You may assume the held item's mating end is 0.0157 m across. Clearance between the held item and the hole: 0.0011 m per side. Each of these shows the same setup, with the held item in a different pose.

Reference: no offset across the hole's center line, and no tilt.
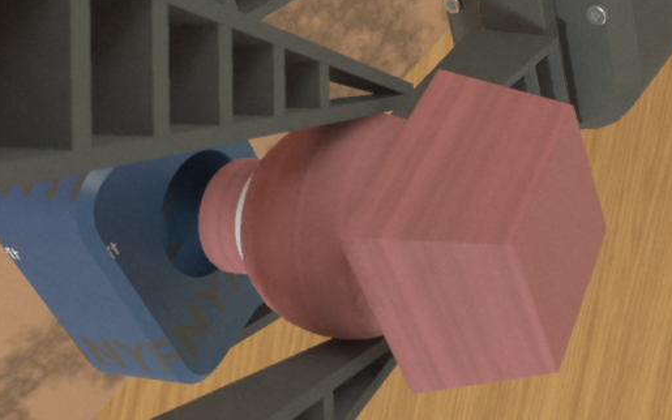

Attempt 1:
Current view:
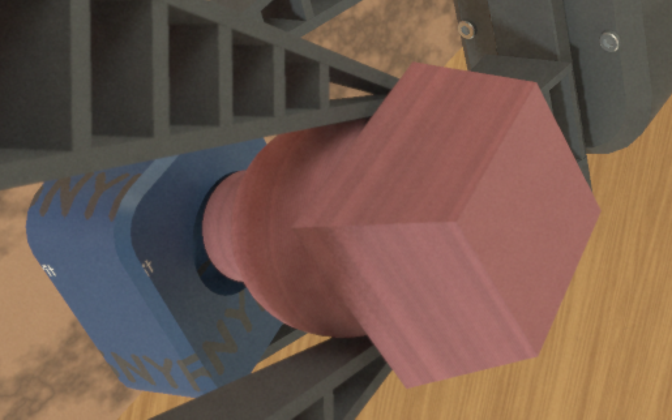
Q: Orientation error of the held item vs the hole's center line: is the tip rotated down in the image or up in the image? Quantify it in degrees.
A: Down, 4 degrees
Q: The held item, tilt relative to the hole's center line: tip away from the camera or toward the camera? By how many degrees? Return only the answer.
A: Away, 10 degrees
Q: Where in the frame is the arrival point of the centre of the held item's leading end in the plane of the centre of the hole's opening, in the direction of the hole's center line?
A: x=229, y=224

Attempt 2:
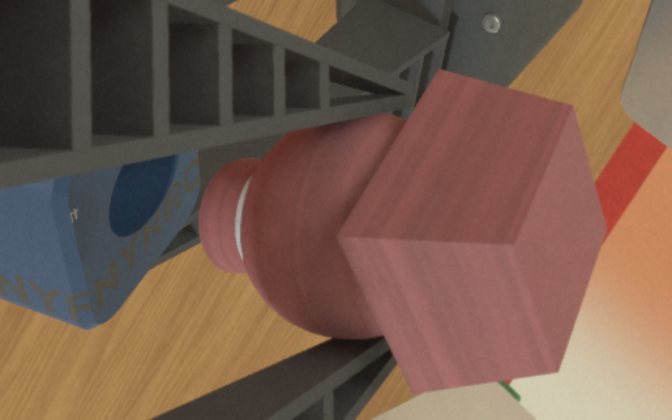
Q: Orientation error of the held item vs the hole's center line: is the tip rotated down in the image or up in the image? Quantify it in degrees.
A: Down, 12 degrees
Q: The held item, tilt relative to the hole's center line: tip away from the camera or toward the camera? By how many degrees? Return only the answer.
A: Away, 20 degrees
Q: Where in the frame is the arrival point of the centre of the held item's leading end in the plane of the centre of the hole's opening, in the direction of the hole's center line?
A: x=126, y=176

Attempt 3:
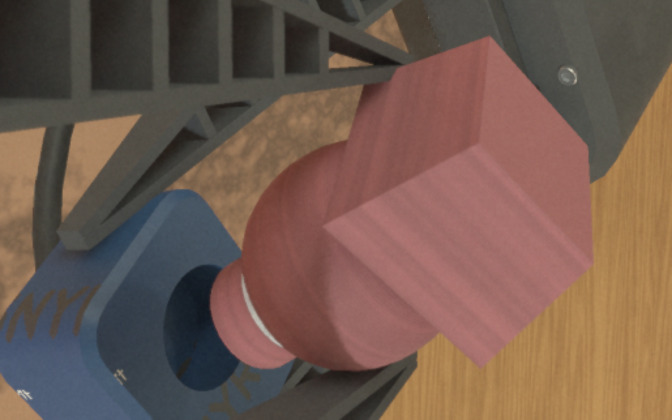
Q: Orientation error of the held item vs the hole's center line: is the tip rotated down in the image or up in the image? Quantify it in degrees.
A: Down, 21 degrees
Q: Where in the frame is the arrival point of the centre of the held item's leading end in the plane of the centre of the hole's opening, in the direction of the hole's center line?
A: x=186, y=322

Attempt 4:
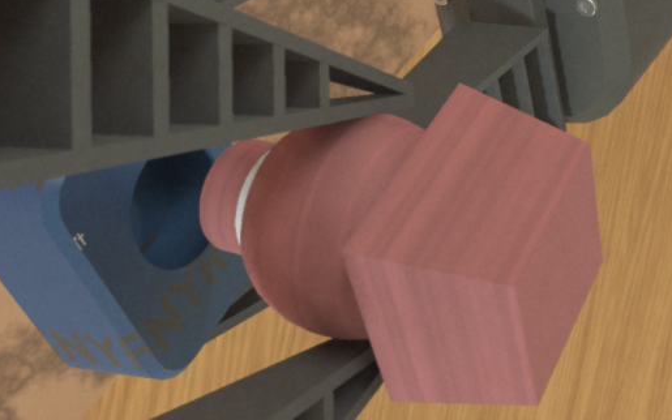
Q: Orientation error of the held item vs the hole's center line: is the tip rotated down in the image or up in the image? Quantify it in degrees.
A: Up, 9 degrees
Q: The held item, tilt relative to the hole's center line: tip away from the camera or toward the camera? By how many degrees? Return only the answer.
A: Toward, 2 degrees
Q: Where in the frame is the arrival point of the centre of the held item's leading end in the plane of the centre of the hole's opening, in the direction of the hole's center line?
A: x=200, y=191

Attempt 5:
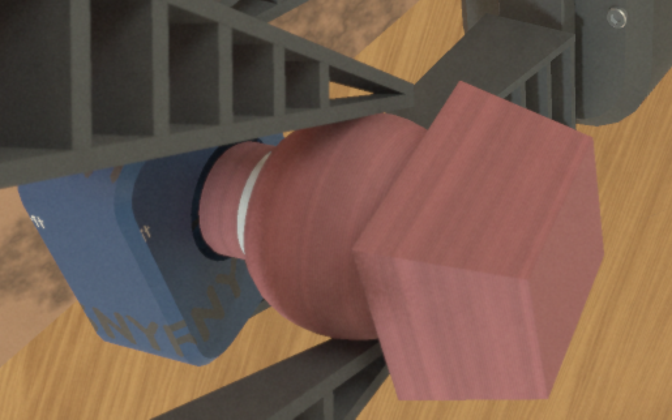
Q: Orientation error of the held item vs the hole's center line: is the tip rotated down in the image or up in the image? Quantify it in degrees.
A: 0 degrees
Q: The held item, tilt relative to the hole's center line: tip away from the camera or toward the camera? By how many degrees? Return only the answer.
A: 0 degrees
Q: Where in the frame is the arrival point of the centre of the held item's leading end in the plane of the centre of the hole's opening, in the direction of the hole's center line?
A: x=233, y=196

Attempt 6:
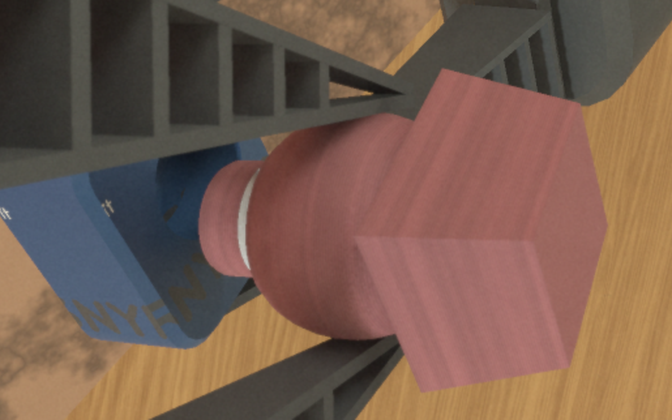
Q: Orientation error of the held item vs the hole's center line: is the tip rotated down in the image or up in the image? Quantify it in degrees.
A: Down, 1 degree
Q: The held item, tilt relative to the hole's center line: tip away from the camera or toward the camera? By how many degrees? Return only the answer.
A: Toward, 2 degrees
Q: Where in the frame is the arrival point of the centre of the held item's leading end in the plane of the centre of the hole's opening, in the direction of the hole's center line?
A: x=206, y=215

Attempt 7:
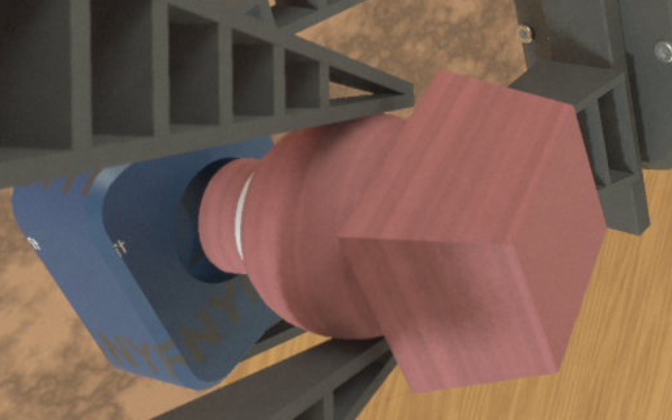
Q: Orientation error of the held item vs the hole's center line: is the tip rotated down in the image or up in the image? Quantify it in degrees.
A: Down, 4 degrees
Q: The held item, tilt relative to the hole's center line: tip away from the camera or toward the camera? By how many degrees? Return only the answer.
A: Toward, 7 degrees
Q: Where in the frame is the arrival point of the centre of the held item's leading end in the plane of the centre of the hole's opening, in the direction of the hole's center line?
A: x=217, y=211
